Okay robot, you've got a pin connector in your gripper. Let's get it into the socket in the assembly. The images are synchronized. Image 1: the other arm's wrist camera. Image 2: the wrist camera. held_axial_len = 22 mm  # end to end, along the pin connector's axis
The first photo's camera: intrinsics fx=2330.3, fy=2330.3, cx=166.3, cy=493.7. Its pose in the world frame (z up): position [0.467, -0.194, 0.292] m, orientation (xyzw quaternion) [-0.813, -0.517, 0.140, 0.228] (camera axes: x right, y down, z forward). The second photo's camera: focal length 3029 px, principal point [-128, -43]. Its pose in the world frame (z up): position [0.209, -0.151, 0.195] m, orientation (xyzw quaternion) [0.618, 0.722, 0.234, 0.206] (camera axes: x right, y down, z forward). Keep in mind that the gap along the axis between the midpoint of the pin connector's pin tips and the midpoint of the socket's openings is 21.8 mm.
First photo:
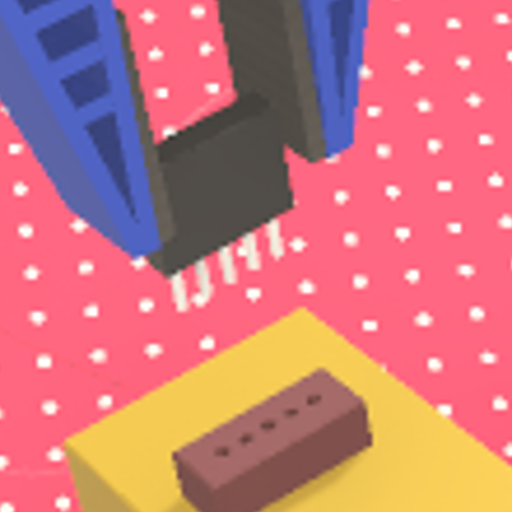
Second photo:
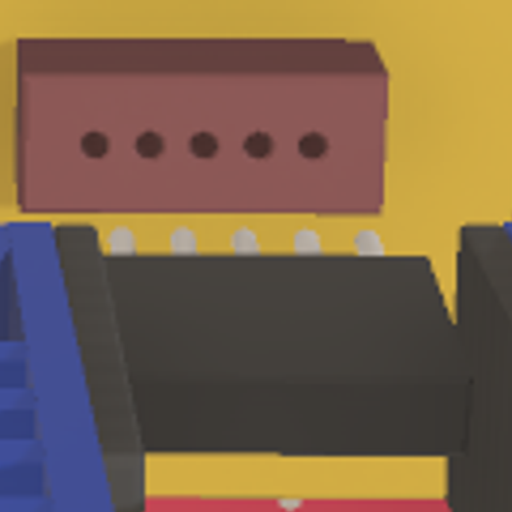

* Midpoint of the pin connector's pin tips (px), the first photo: [230, 280]
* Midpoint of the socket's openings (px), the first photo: [268, 425]
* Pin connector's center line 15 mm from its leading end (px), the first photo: [210, 181]
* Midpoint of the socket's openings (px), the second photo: [203, 146]
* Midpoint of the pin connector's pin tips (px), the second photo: [244, 239]
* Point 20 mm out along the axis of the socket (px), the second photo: [236, 265]
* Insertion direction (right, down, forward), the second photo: [0.01, -0.28, 0.96]
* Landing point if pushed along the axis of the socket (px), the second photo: [207, 112]
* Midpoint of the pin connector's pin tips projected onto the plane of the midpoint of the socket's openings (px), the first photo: [259, 415]
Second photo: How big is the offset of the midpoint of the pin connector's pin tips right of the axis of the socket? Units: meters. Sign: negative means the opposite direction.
0.001
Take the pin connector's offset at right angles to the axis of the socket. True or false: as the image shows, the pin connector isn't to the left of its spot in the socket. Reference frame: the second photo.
True
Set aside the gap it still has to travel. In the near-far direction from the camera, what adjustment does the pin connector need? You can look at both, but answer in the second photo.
Move it farther from the camera.
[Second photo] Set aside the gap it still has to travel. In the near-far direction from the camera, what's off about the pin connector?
It's too near the camera.
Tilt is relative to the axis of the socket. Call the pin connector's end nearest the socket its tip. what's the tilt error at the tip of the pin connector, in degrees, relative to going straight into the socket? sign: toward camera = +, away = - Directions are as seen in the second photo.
+1.6°
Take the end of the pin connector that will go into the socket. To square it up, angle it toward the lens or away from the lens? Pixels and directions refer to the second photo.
Away from the lens
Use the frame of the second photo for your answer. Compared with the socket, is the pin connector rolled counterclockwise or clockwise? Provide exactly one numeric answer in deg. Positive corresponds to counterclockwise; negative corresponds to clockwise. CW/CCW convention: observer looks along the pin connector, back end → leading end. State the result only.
0.0
